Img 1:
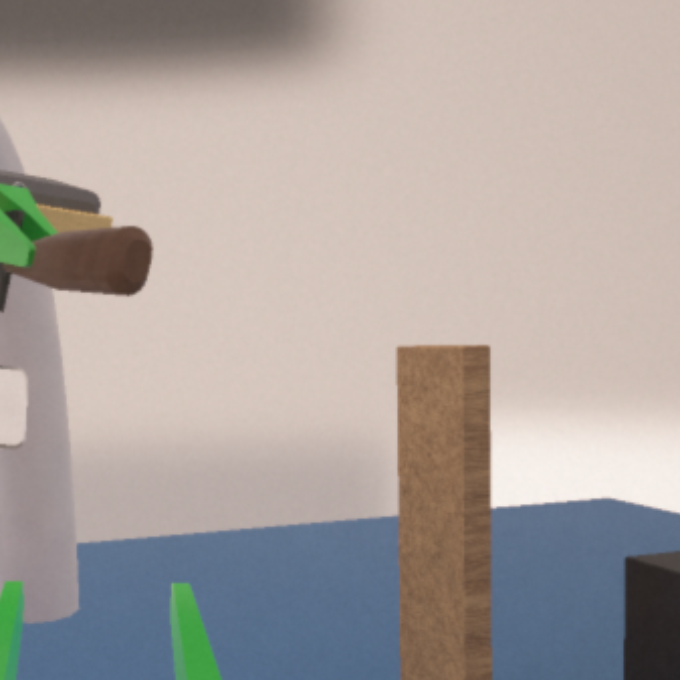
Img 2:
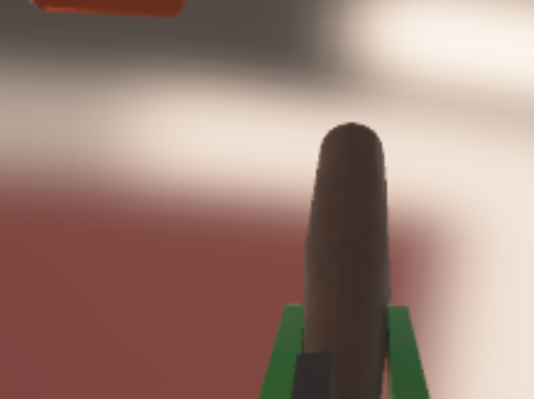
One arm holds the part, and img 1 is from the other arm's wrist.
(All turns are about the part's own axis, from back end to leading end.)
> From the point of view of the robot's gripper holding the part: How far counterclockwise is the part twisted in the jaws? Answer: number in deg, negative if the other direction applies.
6
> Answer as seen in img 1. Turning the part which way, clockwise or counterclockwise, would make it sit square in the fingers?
counterclockwise
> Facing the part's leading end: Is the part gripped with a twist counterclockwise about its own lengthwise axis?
no
